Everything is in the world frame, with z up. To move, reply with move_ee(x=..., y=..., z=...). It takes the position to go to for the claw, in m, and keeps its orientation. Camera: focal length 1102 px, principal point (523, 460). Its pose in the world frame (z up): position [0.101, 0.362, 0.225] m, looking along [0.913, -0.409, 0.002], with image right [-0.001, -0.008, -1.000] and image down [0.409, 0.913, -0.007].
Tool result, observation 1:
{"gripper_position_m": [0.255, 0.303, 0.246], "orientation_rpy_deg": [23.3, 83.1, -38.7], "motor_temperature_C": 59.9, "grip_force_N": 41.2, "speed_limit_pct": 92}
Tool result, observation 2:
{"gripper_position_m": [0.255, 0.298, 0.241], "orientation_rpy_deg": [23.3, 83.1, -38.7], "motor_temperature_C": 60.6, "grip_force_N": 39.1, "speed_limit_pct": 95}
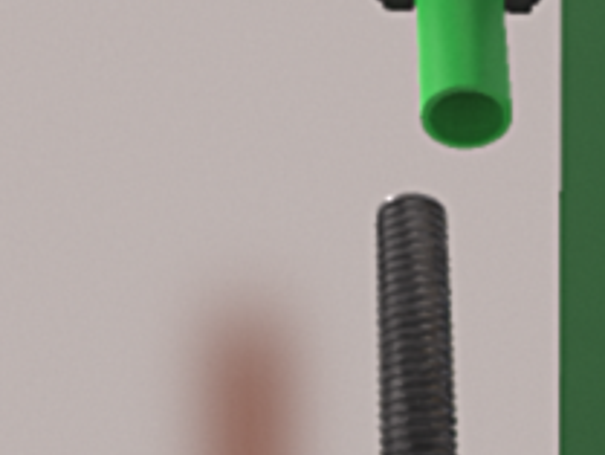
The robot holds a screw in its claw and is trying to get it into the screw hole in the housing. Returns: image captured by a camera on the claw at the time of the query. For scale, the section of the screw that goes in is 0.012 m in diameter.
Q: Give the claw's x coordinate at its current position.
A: 0.255
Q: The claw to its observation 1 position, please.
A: move_ee(x=0.255, y=0.303, z=0.246)
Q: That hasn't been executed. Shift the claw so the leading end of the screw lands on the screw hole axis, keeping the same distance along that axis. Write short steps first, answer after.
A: Now at [0.255, 0.298, 0.241]
Move by [0.004, -0.001, -0.010]
x: 0.255 + 0.004 = 0.259
y: 0.298 - 0.001 = 0.297
z: 0.241 - 0.010 = 0.231
Final answer: move_ee(x=0.259, y=0.297, z=0.231)
